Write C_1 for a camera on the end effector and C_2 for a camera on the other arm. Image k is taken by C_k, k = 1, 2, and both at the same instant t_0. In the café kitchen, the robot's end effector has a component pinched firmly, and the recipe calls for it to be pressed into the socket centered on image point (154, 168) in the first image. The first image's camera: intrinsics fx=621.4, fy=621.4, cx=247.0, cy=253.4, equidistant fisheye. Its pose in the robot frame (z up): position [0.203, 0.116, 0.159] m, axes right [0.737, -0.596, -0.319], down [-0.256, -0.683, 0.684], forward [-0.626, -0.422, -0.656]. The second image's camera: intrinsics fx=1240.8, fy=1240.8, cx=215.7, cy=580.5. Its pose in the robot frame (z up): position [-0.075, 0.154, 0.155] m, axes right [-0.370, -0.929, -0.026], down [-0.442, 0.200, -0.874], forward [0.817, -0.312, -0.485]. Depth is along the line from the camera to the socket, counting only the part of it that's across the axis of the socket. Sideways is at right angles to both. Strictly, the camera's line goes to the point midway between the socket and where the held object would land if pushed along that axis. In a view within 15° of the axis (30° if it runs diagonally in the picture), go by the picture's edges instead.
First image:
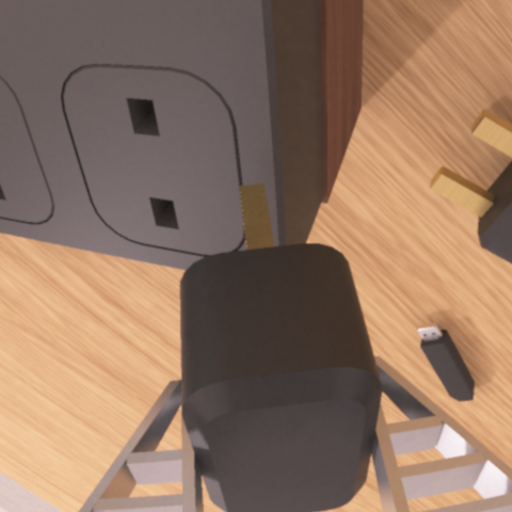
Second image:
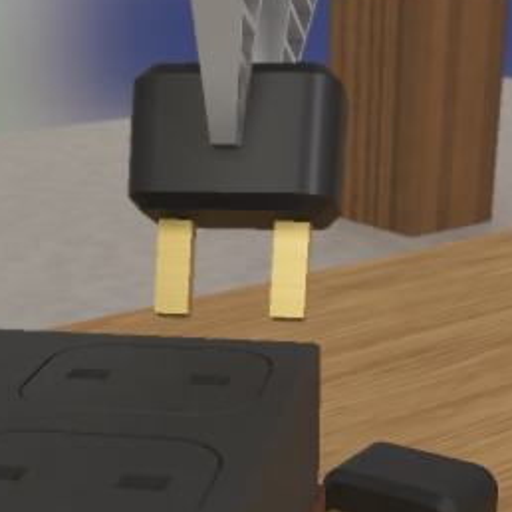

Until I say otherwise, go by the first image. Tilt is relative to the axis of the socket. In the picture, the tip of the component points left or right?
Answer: left
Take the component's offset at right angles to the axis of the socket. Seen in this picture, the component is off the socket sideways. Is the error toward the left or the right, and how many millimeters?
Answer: Toward the right, 23.1 mm
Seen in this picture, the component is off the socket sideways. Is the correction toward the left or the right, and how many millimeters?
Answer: Toward the left, 23.1 mm
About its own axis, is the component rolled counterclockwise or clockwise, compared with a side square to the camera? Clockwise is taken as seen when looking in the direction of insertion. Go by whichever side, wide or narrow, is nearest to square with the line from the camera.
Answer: clockwise
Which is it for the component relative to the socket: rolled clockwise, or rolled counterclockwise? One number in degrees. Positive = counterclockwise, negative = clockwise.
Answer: 0.0
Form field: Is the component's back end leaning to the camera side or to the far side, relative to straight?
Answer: The back end leans 12.4° to the camera side.
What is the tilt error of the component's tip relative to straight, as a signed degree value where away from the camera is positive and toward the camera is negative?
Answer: +12.4°
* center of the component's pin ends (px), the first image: [257, 245]
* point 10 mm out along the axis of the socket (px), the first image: [129, 202]
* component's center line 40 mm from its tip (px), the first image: [285, 447]
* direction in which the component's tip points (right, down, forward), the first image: [-0.08, -0.69, 0.72]
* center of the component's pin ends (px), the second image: [230, 319]
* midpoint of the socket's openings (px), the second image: [148, 376]
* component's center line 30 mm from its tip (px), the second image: [239, 154]
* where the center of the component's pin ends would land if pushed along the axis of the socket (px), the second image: [230, 342]
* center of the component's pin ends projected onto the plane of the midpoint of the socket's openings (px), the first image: [265, 228]
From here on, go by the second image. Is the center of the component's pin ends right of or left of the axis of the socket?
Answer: right
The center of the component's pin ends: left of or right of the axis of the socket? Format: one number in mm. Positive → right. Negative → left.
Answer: +15.3
